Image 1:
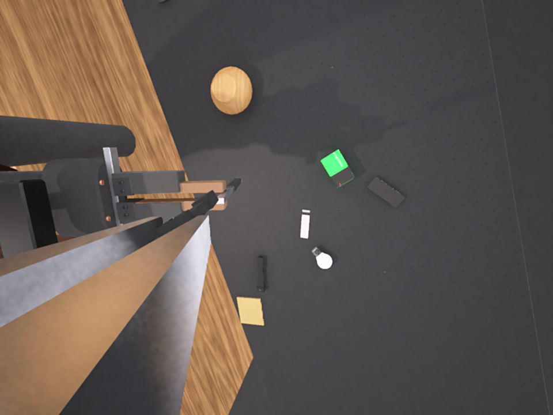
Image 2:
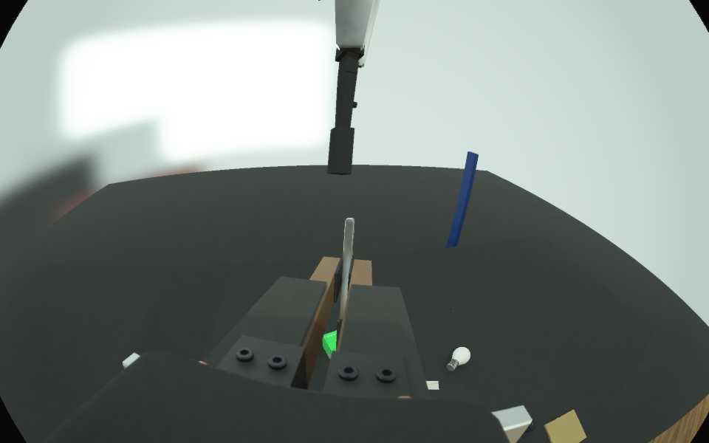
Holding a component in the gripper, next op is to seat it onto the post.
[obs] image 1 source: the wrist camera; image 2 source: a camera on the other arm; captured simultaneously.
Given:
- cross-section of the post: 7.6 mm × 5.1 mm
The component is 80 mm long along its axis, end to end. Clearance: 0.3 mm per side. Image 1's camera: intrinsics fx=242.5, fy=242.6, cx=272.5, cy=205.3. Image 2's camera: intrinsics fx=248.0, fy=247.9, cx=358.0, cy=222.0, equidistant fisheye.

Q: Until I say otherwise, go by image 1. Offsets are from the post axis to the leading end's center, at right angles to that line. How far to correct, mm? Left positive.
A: -2.6 mm
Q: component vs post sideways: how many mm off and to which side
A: 2.6 mm, left
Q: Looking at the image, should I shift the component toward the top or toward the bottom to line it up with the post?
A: Shift it toward the bottom of the image.
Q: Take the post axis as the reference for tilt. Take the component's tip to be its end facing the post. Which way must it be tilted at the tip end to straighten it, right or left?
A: right
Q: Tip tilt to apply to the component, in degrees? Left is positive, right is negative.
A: -2°
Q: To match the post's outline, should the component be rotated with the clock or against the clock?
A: with
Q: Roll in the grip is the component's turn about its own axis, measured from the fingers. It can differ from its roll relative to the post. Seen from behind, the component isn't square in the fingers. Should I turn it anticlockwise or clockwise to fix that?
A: clockwise
